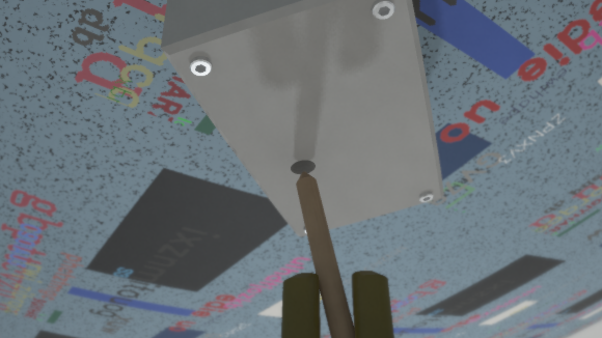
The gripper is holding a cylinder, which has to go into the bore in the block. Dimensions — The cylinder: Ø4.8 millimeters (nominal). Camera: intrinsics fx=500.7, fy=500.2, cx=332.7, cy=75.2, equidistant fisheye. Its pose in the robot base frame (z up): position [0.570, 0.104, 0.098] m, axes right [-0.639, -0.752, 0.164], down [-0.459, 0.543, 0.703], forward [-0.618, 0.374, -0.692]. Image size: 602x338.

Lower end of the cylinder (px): (304, 172)
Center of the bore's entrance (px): (303, 167)
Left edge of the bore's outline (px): (290, 169)
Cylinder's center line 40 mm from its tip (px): (343, 336)
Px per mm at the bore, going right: 4.3
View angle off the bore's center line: 56 deg
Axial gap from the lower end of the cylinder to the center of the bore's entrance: 1 mm
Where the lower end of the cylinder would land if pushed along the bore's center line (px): (303, 167)
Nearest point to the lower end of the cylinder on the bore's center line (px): (303, 172)

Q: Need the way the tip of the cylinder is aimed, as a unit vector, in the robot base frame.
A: [0.02, 0.06, -1.00]

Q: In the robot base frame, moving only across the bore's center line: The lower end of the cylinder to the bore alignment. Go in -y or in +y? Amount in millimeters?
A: 0 mm

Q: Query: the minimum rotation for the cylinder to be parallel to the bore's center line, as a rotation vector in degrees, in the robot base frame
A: [-3, 1, 0]

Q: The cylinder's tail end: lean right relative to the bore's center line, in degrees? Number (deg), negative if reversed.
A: 3

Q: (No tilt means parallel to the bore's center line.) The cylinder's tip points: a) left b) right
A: a

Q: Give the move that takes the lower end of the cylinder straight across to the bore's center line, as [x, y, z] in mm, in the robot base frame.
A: [0.1, 0.0, 0.0]
